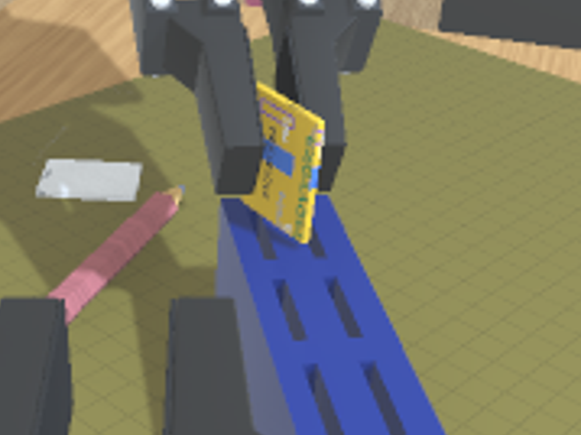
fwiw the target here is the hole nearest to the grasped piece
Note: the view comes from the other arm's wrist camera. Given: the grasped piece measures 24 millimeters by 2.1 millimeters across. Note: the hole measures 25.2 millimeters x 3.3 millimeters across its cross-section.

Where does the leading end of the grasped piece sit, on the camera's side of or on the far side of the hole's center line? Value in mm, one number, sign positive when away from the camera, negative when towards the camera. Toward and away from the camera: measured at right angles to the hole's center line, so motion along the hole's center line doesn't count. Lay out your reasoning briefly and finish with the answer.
Bottom at x=274, y=221, hole at x=261, y=233
Gap along the axis ≈ 2.5 mm
Pushed straight in, it lands at x=273, y=230
Its miss has a component of 4.0 px away from the camera
Scale that way ≈ 1.95 px/mm
Offset = 4.0 / 1.95 = 2.1 mm
=> +2.1

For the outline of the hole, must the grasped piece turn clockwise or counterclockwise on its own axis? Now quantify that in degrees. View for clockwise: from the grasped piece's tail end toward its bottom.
28° clockwise

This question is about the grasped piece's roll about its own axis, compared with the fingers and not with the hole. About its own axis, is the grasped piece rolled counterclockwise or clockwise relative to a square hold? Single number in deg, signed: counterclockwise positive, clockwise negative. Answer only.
+28

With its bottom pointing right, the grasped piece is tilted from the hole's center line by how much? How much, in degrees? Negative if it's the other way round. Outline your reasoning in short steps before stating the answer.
Bottom at x=274, y=221
30 mm back along its center line: x=287, y=109
If it were straight, that would be at x=283, y=108
The difference has a component of 3.8 px right
At about 4.29 px/mm, that's 3.8 / 4.29 = 0.9 mm
Its tail end leans asin(0.9 / 30) = 2° that way, so its bottom points left
=> -2

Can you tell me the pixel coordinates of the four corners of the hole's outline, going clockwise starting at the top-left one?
x=246, y=210, x=259, y=209, x=277, y=259, x=264, y=259

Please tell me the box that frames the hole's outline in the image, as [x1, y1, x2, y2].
[246, 209, 277, 259]

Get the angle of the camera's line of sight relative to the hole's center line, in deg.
61

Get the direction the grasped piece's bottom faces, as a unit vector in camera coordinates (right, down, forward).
[-0.07, 0.81, 0.58]

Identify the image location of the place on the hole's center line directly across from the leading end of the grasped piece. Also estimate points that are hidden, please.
x=262, y=224
